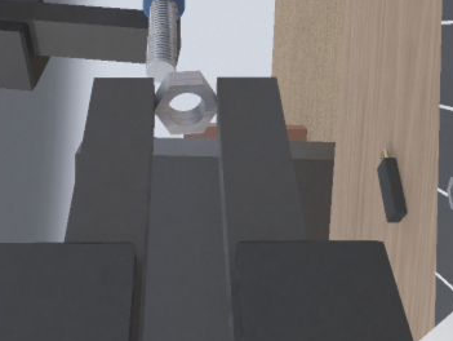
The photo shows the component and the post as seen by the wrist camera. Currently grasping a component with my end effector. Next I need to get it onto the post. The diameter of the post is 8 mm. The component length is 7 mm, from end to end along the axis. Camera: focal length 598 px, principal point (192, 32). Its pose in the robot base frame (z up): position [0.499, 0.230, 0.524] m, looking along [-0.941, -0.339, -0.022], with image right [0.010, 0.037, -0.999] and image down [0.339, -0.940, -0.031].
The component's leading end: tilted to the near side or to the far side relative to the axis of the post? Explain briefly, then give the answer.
If it were straight, the component would be seen about 43° from end-on
It's seen about 30° from end-on
Its rear end leans 43 - 30 = 13° to the near side, so its leading end points to the far side
Answer: far side
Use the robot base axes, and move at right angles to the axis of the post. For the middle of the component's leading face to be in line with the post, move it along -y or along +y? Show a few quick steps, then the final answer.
Move right ≈ -5.9 mm, along [-0.01, 0.00, -1.00]
Move to the far side ≈ 3.5 mm, along [-0.29, -0.96, 0.00]
y: -5.9 × 0.0 + 3.5 × -0.96 = -3.4 mm
Answer: -y
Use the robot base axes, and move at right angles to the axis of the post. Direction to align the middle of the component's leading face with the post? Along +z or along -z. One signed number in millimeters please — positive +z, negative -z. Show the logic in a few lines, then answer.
Move right ≈ -5.9 mm, along [-0.01, 0.00, -1.00]
Move to the far side ≈ 3.5 mm, along [-0.29, -0.96, 0.00]
z: -5.9 × -1.0 + 3.5 × 0.0 = 5.9 mm
Answer: +5.9
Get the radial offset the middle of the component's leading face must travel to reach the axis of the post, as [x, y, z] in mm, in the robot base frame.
[-1.0, -3.4, 5.9]
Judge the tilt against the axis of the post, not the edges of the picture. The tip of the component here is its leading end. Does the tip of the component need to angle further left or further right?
Further right
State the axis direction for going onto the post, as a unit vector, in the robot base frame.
[-0.96, 0.29, 0.01]
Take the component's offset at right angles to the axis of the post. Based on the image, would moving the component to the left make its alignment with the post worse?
No
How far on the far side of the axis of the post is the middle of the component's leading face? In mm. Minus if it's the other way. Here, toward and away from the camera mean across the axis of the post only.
-3.5
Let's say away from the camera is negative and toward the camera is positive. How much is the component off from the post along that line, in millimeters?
+3.5 mm
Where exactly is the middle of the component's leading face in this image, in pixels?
(184, 95)
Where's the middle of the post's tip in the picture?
(160, 72)
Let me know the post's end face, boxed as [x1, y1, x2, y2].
[145, 60, 175, 83]
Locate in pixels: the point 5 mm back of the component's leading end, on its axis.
(186, 105)
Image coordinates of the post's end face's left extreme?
(145, 71)
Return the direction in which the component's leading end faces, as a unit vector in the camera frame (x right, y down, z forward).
[-0.10, -0.40, 0.91]
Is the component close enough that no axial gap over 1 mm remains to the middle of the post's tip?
no
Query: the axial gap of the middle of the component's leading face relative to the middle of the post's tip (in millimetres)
12.1 mm
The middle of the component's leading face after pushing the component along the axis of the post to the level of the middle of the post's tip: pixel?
(184, 62)
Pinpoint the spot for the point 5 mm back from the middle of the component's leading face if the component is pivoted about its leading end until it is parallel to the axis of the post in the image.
(184, 110)
